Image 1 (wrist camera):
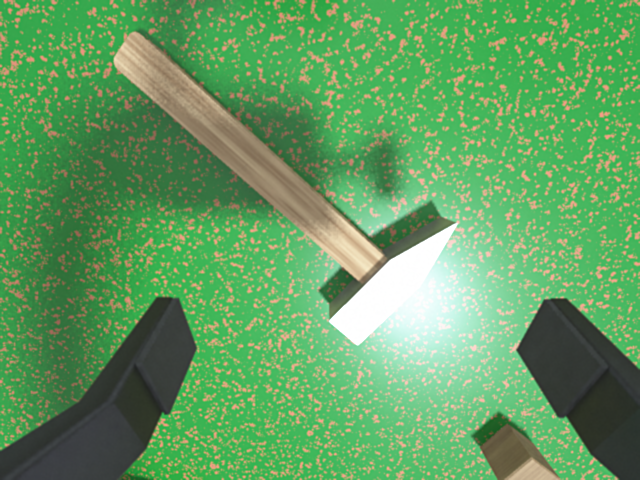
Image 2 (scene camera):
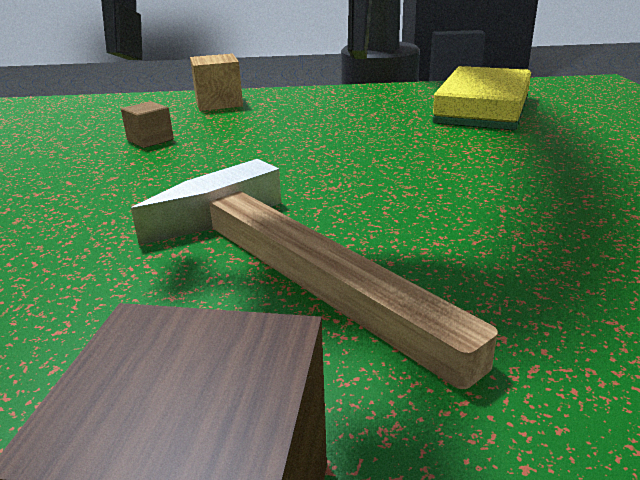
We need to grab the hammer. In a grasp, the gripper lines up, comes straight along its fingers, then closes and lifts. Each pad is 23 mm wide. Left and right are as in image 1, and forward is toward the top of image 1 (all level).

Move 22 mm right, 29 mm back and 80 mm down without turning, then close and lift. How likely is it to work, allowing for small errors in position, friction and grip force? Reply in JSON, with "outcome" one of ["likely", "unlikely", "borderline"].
{"outcome": "likely"}

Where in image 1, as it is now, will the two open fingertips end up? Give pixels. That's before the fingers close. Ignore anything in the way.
[291, 299] and [466, 300]

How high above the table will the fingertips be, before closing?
11 mm

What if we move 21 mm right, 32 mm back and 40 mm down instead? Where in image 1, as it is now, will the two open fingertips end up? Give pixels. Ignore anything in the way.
[281, 343] and [506, 344]

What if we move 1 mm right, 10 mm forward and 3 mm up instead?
[187, 298] and [544, 299]

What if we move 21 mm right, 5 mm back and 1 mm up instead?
[258, 340] and [598, 342]

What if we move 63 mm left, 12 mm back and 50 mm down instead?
[106, 292] and [319, 293]
